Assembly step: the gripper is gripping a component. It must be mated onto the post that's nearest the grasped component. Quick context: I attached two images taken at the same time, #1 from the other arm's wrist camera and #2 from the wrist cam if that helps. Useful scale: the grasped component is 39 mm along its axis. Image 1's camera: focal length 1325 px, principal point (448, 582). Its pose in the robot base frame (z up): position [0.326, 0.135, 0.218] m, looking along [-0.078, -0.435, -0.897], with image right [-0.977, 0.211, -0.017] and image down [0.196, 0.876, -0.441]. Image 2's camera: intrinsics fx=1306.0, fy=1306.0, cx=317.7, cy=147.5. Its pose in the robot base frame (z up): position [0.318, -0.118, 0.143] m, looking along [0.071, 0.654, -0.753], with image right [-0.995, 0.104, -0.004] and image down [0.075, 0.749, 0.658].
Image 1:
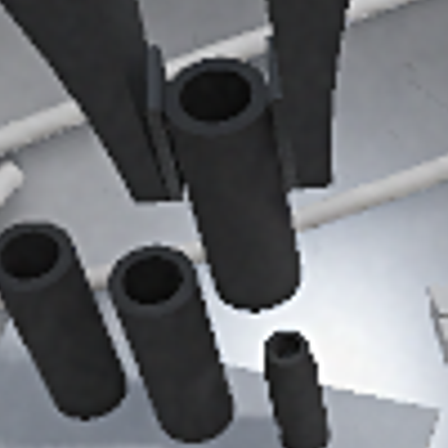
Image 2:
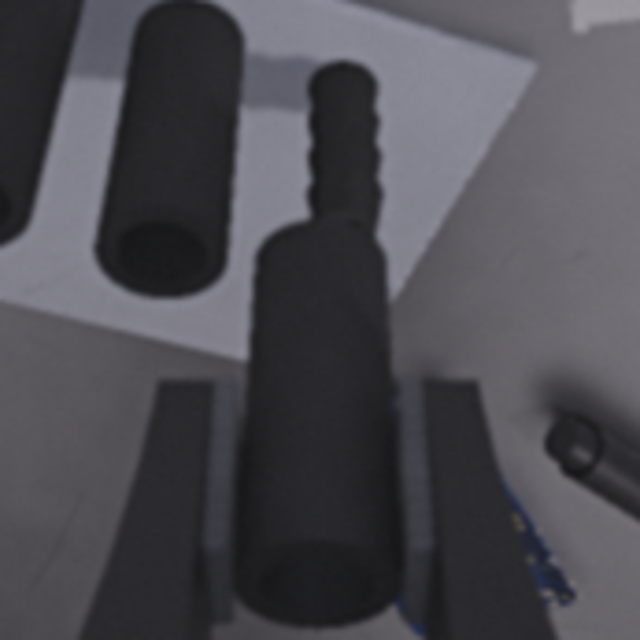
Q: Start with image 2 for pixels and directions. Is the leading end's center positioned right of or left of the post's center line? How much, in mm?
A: left, 2.9 mm
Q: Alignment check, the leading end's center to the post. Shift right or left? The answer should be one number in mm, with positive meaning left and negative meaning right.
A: -2.9
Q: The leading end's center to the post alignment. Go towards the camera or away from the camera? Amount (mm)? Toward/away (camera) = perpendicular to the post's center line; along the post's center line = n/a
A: away, 6.4 mm
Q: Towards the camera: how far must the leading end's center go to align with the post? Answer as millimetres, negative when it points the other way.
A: -6.4
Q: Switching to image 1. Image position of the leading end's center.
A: (257, 277)
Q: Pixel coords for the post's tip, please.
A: (286, 346)
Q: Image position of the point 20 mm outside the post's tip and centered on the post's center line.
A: (270, 271)
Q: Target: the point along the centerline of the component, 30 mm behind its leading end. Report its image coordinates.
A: (227, 145)
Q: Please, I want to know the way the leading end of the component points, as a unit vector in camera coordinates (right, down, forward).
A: [0.02, 0.44, 0.90]
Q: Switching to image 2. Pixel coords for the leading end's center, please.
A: (320, 264)
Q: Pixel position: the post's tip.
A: (345, 233)
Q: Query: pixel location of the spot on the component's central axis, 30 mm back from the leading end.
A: (318, 495)
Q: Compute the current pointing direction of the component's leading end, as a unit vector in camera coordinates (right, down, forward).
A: [0.01, -0.66, 0.75]
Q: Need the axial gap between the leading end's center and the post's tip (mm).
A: 11.2 mm
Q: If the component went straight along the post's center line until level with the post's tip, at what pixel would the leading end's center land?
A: (321, 195)
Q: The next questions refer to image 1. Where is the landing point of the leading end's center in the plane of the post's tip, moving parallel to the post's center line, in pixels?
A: (267, 318)
